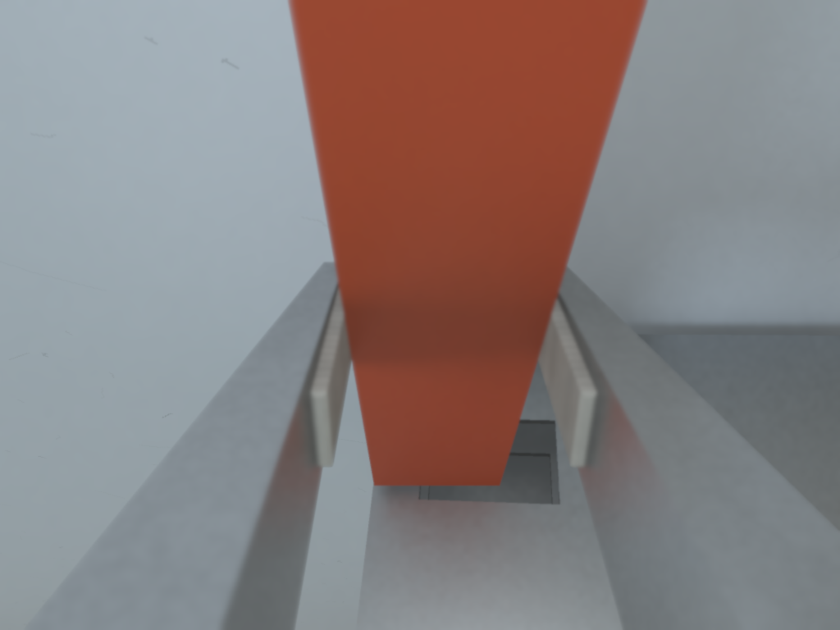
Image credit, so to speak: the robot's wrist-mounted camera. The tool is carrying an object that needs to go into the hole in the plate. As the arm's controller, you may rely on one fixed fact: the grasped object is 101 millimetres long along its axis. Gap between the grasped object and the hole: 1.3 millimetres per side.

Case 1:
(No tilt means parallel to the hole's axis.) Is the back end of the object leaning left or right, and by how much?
Right, 5°
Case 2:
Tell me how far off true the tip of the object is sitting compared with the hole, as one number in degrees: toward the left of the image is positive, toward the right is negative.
5°
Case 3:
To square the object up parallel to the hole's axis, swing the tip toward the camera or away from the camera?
Toward
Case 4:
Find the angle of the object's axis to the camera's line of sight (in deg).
22°
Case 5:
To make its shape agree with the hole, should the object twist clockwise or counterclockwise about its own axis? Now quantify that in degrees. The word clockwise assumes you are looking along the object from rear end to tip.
Clockwise, 4°
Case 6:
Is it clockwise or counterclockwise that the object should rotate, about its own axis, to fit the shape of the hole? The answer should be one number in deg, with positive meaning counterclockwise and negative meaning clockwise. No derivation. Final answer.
-4
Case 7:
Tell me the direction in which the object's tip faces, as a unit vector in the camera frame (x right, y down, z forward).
[0.00, 0.55, 0.83]
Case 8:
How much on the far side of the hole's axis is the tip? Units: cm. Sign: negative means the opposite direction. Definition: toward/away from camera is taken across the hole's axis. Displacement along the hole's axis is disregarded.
+0.2
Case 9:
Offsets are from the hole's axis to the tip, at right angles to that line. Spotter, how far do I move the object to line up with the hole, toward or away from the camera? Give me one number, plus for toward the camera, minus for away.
+2 mm
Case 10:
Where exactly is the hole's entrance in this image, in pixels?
[488, 458]
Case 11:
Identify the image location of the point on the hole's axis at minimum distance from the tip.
[488, 453]
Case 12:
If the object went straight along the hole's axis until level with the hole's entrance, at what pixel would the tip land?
[437, 454]
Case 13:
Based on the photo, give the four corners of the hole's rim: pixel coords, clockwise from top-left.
[424, 417], [555, 420], [559, 504], [418, 499]
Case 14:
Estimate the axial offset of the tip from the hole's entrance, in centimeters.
0.2 cm
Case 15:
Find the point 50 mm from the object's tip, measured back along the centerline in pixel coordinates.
[444, 289]
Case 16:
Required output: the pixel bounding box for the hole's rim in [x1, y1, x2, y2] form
[418, 417, 559, 504]
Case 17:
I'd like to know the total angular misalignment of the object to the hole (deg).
6°
